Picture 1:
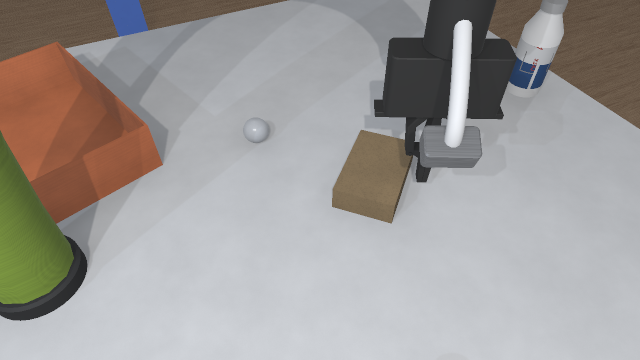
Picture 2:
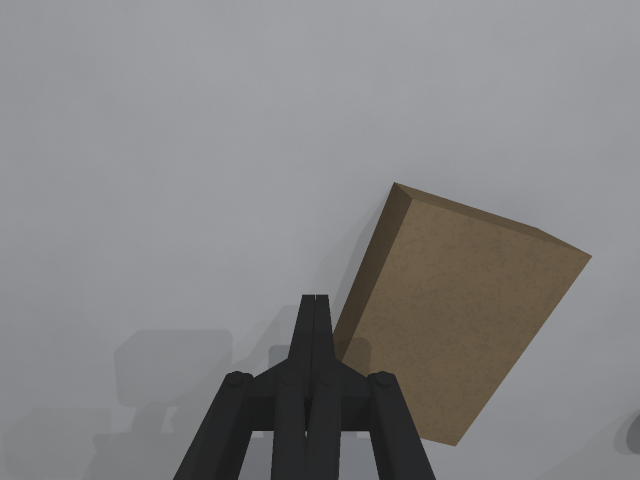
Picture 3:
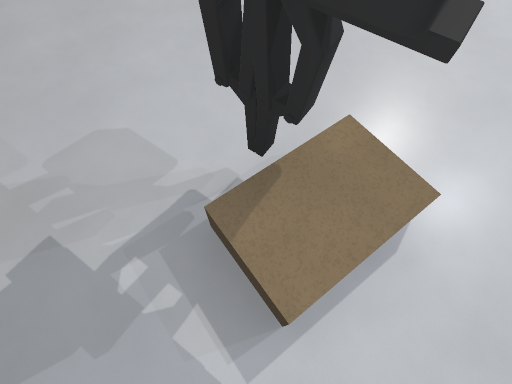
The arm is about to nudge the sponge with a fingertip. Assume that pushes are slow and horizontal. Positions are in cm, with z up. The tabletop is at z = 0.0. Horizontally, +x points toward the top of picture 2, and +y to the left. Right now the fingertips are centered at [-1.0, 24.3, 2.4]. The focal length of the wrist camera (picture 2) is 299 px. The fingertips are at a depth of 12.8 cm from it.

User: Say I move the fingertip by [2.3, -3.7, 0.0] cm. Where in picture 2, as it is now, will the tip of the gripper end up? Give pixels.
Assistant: [407, 260]

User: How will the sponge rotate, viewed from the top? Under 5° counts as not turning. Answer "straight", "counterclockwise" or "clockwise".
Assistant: clockwise
